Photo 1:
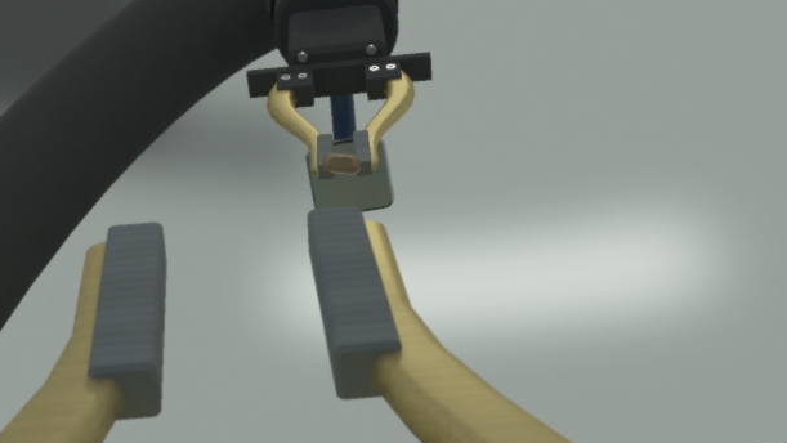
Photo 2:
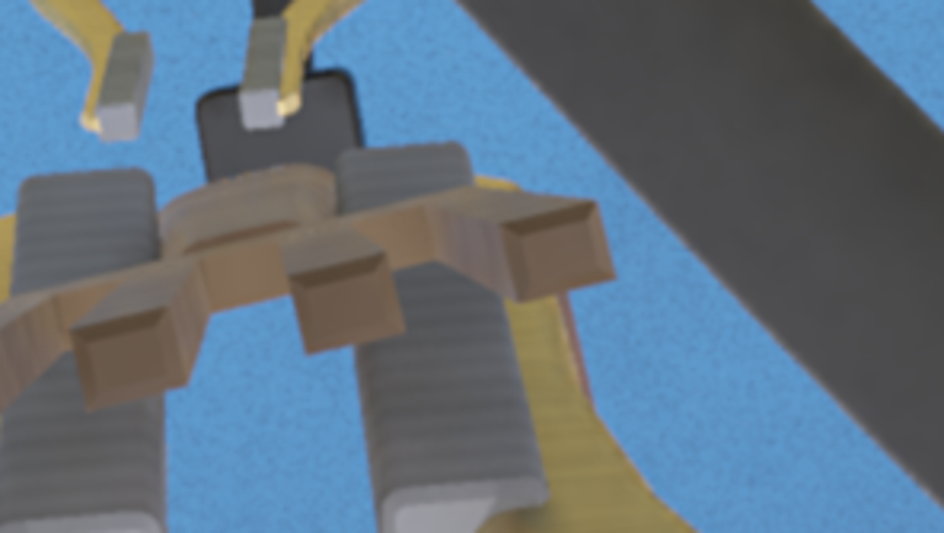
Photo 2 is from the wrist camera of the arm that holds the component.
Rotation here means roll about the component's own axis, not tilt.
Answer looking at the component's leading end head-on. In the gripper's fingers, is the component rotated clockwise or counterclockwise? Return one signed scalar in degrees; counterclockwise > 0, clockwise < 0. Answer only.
-9
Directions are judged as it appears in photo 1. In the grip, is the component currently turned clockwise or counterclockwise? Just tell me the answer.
Clockwise
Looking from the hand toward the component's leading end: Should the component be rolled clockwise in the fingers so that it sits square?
Yes
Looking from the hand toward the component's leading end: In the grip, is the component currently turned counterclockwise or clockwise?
Counterclockwise
